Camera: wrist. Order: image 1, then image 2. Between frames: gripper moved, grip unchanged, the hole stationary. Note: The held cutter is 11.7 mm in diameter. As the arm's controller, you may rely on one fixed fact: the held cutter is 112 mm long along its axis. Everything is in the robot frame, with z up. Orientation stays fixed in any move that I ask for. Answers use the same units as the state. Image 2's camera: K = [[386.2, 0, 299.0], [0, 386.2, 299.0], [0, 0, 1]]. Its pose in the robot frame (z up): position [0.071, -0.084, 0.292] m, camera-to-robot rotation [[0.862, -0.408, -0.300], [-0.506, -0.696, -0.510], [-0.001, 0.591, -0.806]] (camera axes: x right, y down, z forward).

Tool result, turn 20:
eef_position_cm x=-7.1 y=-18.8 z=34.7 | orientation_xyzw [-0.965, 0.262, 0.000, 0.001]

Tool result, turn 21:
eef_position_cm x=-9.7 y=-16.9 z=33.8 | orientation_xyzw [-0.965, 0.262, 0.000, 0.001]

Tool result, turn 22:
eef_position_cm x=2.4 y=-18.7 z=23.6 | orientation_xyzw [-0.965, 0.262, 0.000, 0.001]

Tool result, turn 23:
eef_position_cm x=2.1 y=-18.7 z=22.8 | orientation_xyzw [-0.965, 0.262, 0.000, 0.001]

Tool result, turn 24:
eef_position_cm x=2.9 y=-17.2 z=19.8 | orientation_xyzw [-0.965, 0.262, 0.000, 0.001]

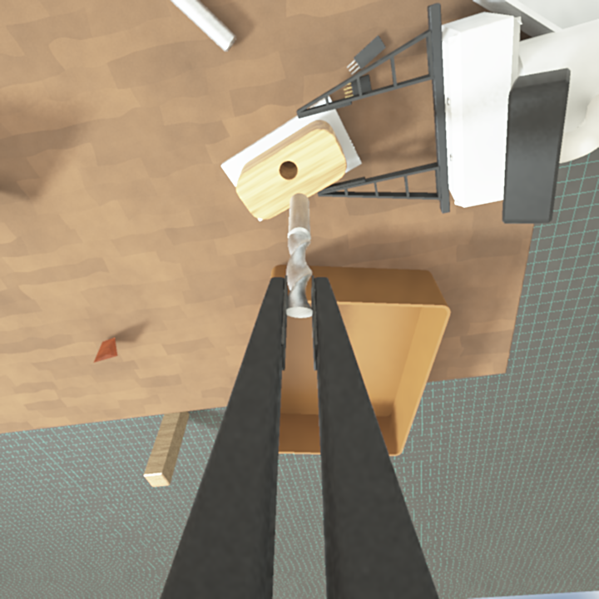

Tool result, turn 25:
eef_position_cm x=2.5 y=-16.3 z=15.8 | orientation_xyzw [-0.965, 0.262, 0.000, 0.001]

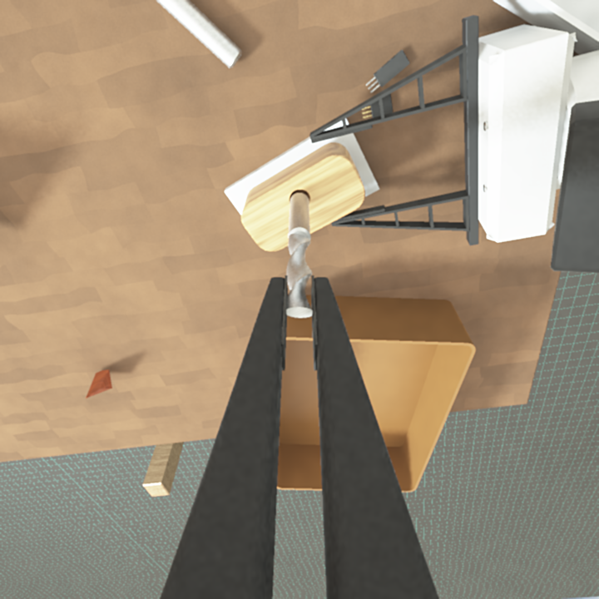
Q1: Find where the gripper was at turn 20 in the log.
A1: x=-7.1 y=-18.8 z=34.7
